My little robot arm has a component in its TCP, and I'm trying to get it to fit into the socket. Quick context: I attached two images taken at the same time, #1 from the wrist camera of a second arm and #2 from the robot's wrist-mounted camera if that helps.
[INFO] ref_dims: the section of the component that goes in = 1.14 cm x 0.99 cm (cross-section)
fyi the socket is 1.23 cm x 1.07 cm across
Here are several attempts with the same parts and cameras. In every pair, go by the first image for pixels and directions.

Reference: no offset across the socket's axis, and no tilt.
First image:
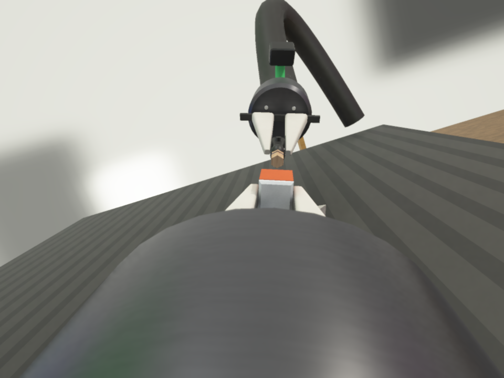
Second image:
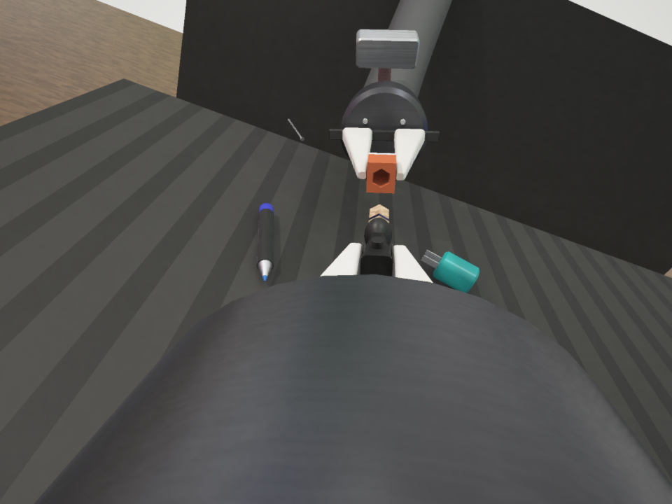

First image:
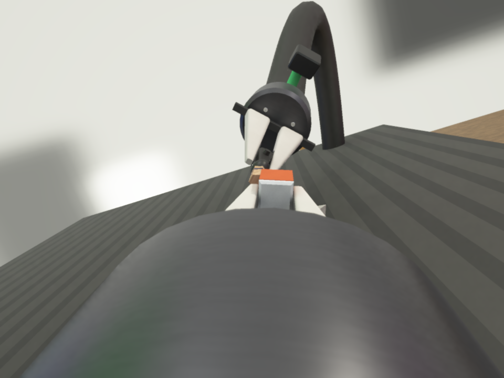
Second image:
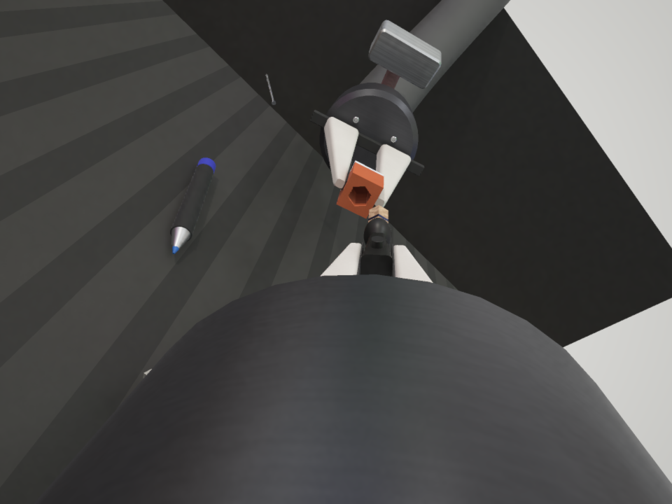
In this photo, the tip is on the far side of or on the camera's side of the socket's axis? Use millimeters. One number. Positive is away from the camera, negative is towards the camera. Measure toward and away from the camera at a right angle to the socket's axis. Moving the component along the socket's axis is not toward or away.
2.4

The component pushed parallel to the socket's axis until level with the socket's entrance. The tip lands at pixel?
(256, 186)

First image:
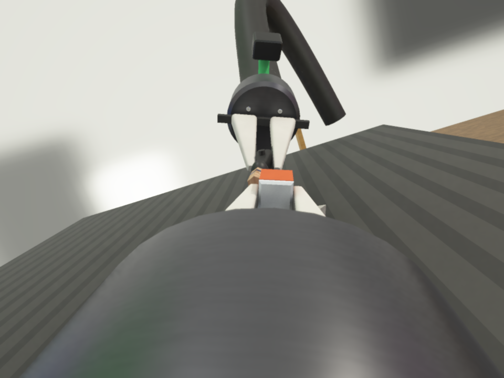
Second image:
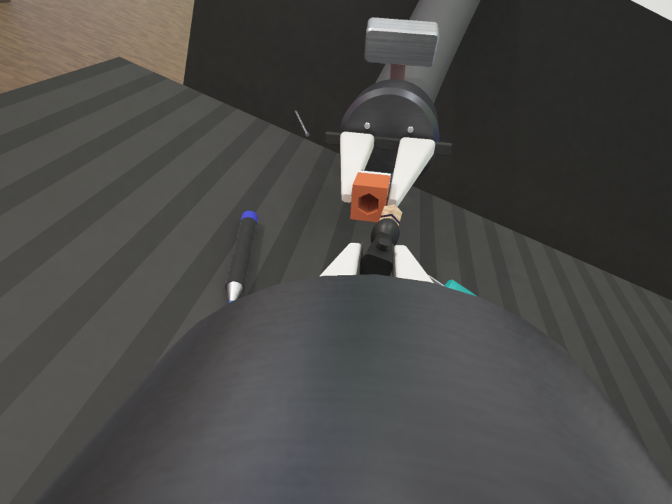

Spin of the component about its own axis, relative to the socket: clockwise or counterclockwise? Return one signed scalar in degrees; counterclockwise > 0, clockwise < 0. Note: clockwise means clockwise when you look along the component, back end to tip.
-12

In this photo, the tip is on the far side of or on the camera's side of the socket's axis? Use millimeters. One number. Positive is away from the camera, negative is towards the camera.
2.8

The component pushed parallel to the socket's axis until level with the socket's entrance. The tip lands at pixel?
(254, 186)

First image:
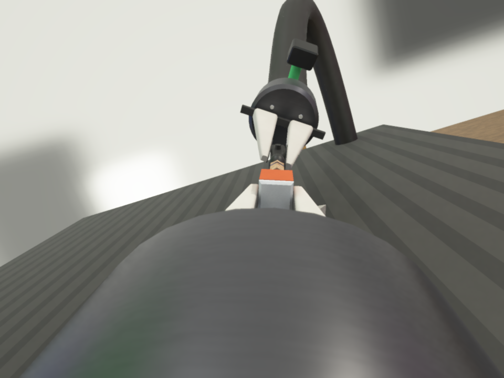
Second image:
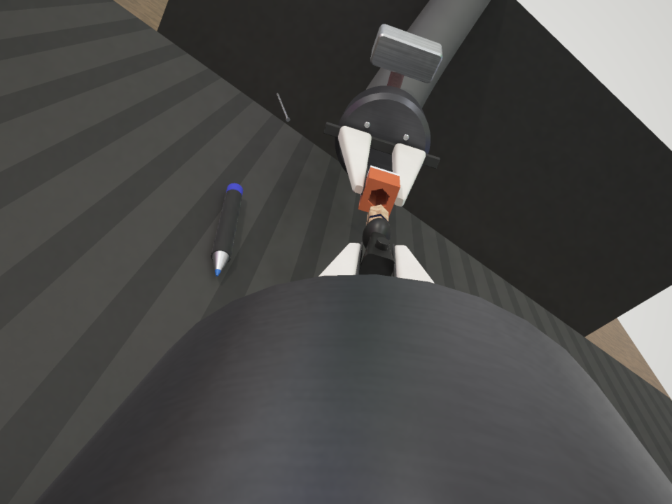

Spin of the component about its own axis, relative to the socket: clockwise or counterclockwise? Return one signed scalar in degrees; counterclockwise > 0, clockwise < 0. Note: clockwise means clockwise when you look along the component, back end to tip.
0

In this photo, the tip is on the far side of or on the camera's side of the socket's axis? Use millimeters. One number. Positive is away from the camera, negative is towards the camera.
0.0

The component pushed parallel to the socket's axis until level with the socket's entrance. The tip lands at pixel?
(276, 185)
